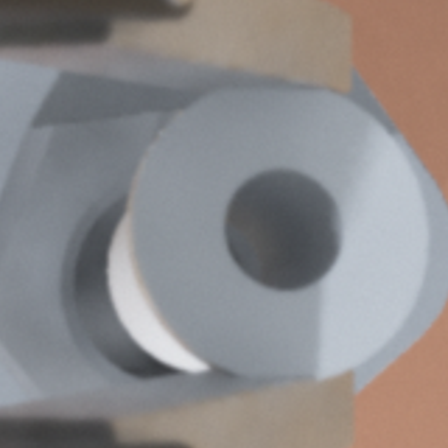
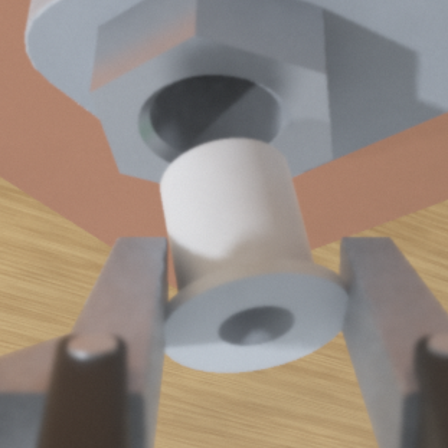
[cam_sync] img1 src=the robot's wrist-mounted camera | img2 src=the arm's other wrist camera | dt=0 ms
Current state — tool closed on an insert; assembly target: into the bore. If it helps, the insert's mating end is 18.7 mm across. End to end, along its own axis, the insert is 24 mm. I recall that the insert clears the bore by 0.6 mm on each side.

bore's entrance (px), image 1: [178, 284]
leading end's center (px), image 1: [208, 272]
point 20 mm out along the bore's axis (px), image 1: [240, 296]
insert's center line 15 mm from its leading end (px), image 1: [252, 247]
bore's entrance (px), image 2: [215, 127]
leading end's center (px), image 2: [224, 181]
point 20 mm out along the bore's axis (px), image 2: [211, 239]
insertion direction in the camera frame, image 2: [0.04, -0.83, 0.55]
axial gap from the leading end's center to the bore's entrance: 9.9 mm
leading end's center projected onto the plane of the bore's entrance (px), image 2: [226, 127]
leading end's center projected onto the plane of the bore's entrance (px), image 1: [178, 267]
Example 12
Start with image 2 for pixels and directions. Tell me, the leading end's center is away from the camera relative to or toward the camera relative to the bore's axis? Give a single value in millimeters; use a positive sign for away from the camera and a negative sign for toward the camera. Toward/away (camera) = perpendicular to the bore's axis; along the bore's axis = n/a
0.0
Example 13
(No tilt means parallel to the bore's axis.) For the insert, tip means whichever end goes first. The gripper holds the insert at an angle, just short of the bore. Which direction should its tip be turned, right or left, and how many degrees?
Right, 11 degrees
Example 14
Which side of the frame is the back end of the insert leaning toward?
Right
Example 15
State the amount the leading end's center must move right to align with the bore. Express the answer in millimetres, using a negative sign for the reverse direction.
-1.6
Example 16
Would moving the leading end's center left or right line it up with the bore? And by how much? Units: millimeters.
1.6 mm left
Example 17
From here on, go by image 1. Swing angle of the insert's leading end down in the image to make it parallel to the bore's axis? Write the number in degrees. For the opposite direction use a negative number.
-11
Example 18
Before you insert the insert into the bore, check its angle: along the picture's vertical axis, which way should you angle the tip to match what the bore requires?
Up
